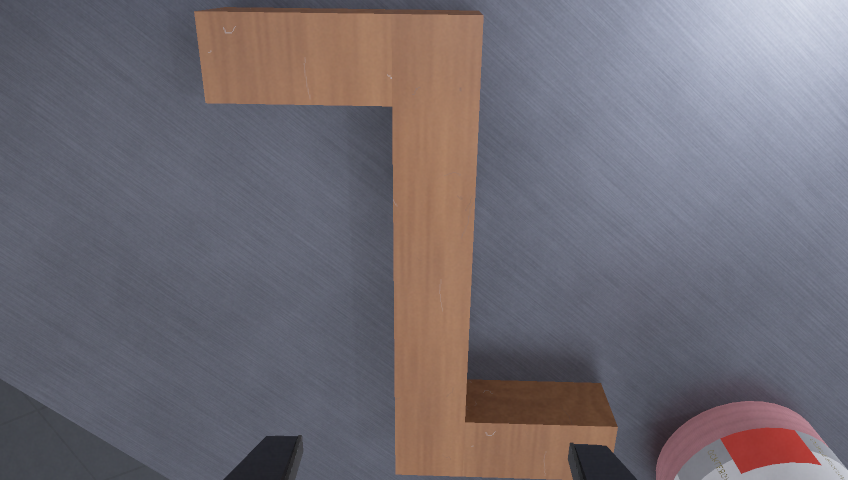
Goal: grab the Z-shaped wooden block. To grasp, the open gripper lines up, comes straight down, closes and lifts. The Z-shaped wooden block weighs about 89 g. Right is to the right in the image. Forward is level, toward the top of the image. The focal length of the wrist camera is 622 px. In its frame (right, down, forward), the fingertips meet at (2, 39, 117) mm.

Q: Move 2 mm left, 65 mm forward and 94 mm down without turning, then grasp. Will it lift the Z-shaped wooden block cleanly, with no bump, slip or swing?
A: No.
